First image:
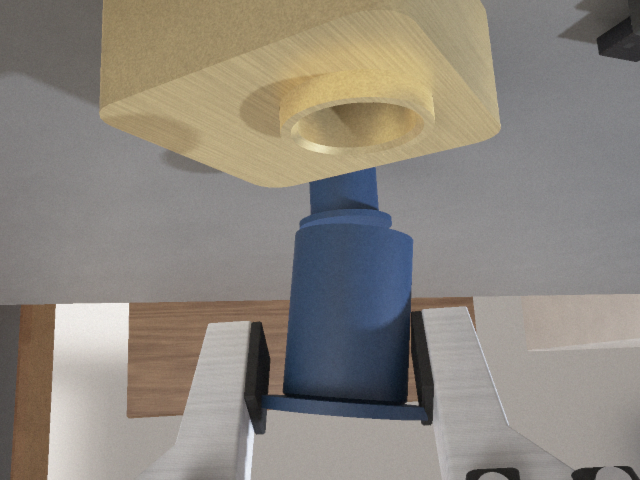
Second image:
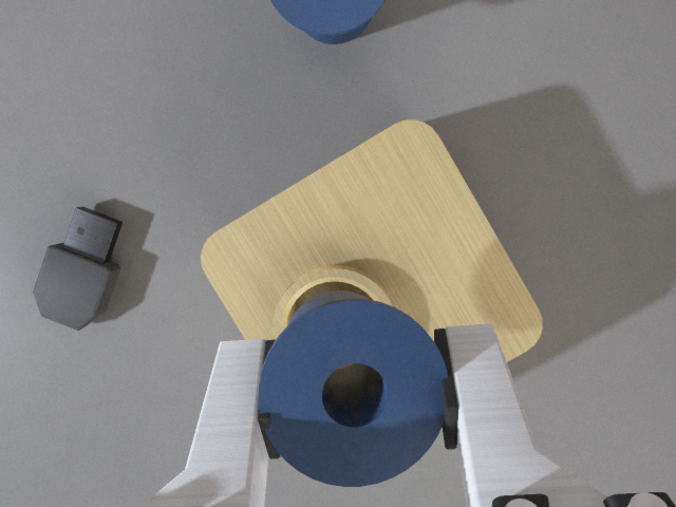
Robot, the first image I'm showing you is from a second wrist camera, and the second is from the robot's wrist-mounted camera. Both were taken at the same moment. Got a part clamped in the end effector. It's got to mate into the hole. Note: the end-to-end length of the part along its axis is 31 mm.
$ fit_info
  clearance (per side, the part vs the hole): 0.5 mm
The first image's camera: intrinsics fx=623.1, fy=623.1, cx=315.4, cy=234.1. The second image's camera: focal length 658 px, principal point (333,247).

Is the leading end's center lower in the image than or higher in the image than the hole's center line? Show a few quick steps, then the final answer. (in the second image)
Leading end at (338,344), hole at (334,330)
Gap along the axis ≈ 20.1 mm
Pushed straight in, it lands at (342,322)
Its miss has a component of 8.8 px up in the image
Scale that way ≈ 4.3 px/mm
Offset = 8.8 / 4.3 = 2.0 mm
Final answer: Higher
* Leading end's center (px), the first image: (353,238)
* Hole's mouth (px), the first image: (357,131)
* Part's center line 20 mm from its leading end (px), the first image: (347,349)
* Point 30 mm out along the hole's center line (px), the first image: (367,290)
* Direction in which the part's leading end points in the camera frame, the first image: [0.07, -0.97, 0.23]
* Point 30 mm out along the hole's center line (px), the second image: (327,368)
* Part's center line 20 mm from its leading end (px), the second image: (348,374)
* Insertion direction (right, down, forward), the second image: [0.05, -0.10, 0.99]
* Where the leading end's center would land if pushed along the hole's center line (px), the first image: (347,135)
